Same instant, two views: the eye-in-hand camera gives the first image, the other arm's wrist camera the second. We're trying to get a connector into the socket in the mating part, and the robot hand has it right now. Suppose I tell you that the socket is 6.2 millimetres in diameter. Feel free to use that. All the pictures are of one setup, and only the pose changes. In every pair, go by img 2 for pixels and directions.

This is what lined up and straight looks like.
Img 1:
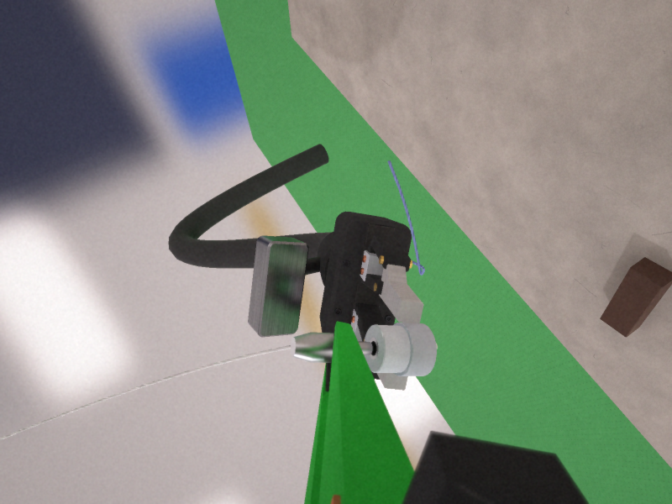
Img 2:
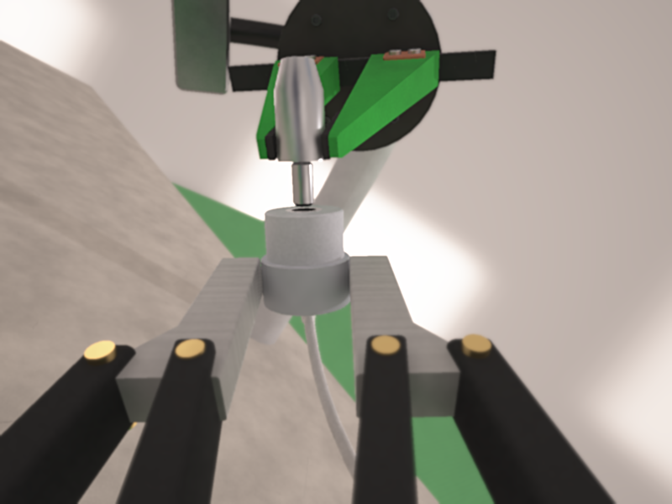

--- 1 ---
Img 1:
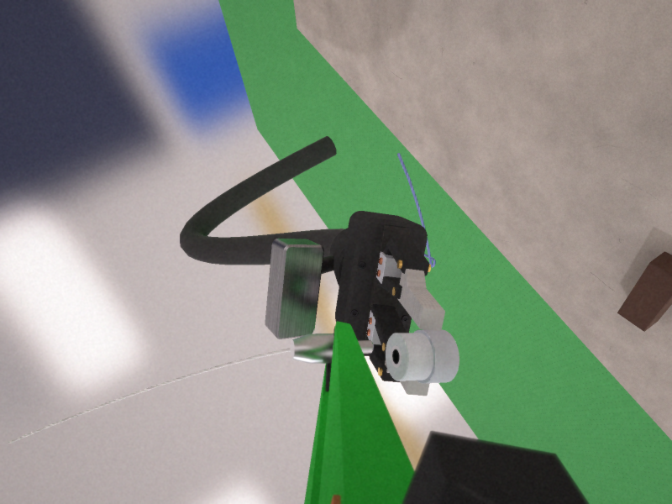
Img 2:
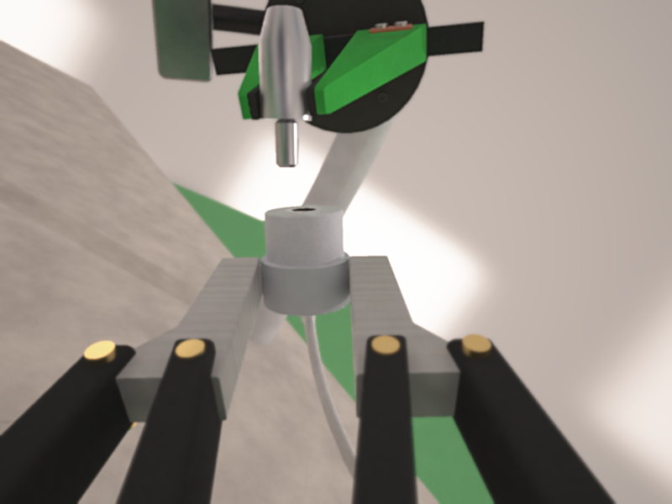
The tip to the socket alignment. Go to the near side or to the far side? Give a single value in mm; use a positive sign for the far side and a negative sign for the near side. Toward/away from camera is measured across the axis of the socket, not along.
2.6

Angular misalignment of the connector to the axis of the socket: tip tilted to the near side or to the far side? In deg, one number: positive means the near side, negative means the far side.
-0.7

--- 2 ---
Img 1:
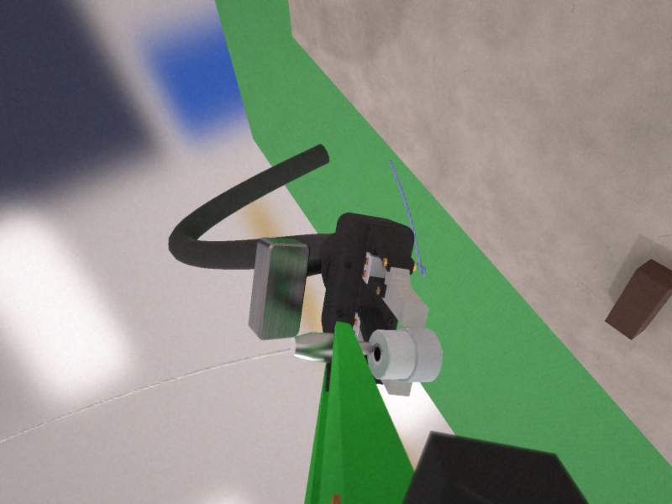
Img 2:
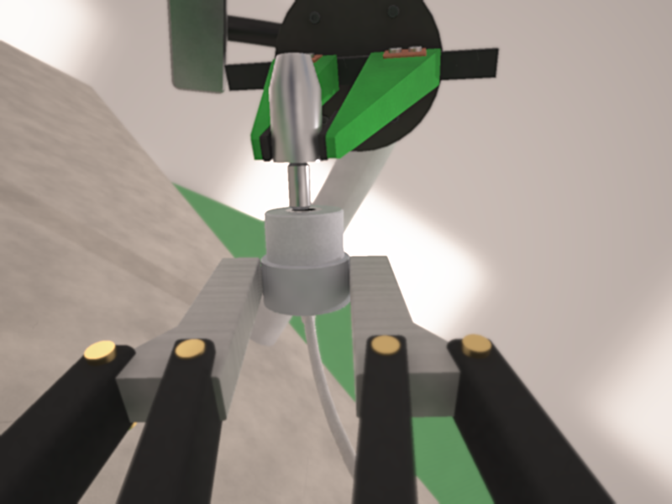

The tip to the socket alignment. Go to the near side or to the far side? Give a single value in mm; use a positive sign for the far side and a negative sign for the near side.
4.3

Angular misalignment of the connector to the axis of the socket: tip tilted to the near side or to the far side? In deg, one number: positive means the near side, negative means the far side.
0.0
